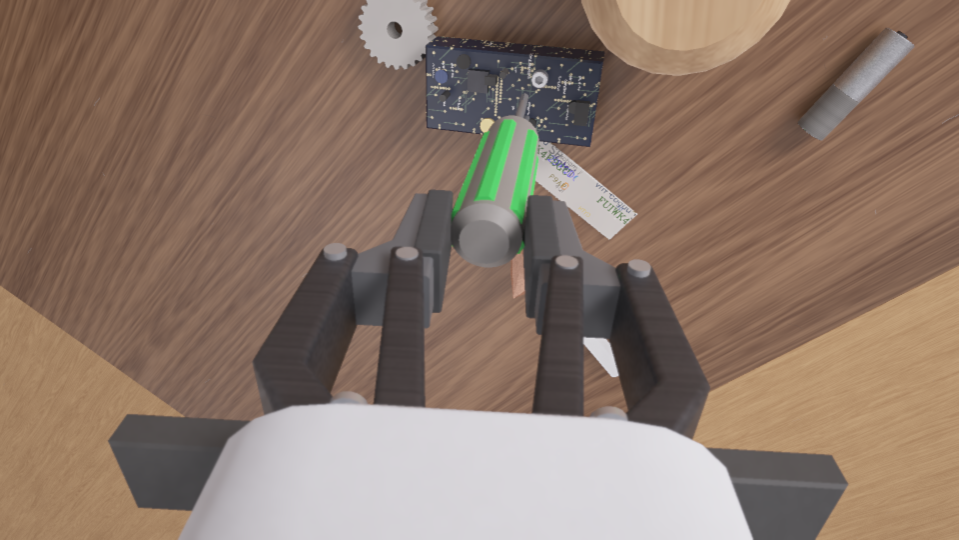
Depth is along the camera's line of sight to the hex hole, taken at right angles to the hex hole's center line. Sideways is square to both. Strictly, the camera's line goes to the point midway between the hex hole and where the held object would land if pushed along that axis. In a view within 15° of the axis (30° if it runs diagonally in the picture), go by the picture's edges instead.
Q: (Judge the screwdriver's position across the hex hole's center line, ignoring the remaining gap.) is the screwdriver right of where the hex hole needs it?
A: no

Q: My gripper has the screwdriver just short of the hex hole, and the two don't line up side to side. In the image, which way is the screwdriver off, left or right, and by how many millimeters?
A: Left, 2 mm

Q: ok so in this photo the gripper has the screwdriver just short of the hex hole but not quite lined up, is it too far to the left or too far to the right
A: too far to the left

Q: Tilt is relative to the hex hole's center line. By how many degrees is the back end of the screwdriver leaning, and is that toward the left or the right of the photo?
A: 4°, toward the right.

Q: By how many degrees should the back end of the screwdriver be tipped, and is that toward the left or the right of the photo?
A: 4°, toward the left.
